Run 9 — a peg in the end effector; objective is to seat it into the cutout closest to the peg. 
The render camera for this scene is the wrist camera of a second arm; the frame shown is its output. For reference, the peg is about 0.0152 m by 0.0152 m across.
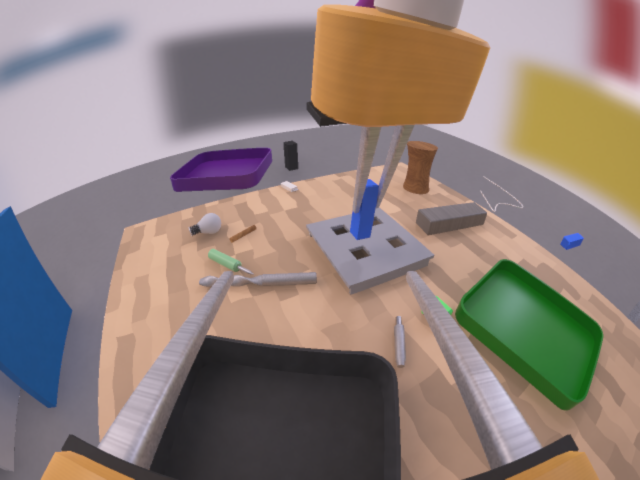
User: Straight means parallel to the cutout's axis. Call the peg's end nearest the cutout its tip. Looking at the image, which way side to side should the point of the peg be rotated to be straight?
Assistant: Right
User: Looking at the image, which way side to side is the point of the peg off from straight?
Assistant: Left
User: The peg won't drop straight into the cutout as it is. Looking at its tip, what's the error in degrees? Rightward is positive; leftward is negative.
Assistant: -3.4°
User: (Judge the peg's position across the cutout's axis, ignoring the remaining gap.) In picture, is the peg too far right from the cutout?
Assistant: No
